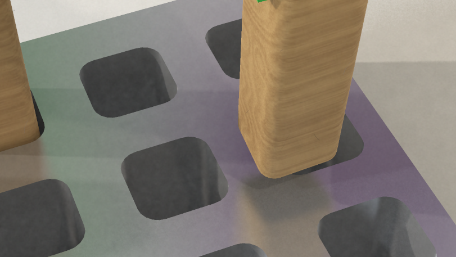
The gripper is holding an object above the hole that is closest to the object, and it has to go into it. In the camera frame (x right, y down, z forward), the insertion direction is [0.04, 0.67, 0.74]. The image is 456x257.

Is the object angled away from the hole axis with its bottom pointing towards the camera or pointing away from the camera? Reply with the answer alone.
Away

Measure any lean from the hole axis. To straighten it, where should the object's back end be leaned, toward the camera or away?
It should be leaned away from the camera.

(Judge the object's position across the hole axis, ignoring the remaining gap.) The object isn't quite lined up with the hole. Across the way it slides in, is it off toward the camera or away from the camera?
toward

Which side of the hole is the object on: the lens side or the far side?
the lens side

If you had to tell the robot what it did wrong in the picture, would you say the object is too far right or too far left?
I'd say it's too far left.

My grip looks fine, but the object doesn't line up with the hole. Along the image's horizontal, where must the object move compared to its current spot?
To the right of it.

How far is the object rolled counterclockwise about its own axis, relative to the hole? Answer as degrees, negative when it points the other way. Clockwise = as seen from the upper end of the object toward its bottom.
0.0
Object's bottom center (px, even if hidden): (286,137)
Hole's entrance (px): (309,134)
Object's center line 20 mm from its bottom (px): (292,91)
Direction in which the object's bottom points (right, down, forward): [0.01, 0.50, 0.86]
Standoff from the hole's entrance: 10 mm
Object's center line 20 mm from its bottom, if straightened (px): (288,77)
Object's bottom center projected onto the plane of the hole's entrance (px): (285,164)
